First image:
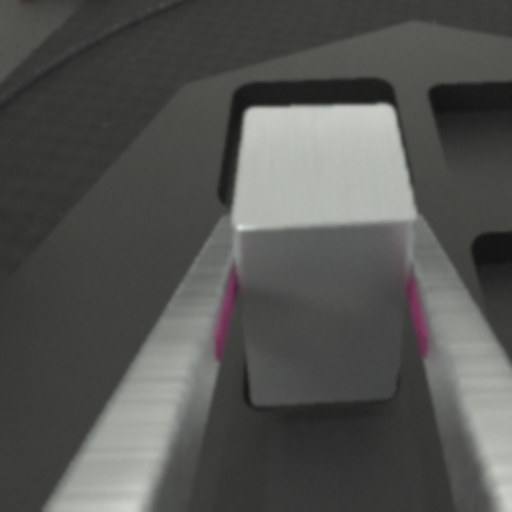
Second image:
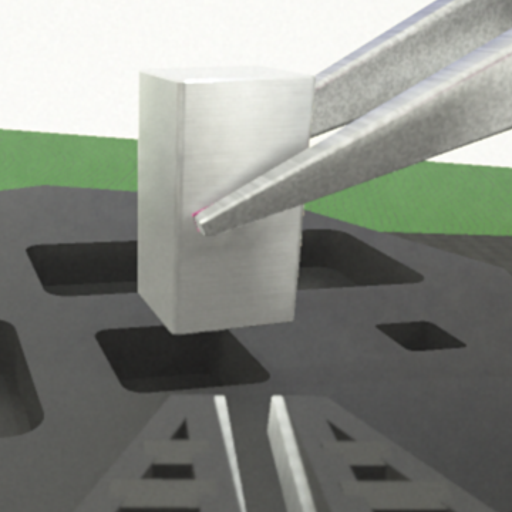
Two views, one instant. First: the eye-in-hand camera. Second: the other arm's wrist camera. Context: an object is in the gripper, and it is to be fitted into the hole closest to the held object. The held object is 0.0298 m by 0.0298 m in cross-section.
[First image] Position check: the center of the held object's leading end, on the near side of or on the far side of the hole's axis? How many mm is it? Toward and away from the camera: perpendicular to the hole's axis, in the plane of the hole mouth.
Near side, 7.8 mm
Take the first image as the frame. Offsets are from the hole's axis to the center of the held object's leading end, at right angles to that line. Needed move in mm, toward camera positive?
-7.8 mm
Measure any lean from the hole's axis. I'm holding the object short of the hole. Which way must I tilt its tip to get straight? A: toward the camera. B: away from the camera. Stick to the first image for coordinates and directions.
B
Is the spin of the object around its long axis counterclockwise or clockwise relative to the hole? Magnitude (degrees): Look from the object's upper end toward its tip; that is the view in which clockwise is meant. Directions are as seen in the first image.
Counterclockwise, 0.1°
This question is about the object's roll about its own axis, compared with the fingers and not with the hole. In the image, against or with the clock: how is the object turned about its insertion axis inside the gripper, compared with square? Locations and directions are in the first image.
against the clock
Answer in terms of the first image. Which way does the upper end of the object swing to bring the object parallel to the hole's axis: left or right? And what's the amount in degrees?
Left, 1.3°
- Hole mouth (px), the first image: (320, 328)
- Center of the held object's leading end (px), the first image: (322, 332)
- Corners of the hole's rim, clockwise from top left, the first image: (252, 266), (383, 259), (402, 402), (240, 413)
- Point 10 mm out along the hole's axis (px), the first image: (319, 305)
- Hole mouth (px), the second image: (178, 354)
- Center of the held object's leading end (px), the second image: (212, 306)
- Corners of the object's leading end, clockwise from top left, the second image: (136, 291), (245, 281), (296, 322), (172, 336)
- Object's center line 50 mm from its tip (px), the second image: (221, 89)
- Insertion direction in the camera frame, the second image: [-0.04, 0.90, 0.43]
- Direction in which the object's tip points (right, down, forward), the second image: [0.01, 0.91, 0.42]
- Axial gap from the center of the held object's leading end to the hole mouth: 12.0 mm
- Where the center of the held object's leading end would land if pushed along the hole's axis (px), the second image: (207, 351)
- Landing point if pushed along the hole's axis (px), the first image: (323, 360)
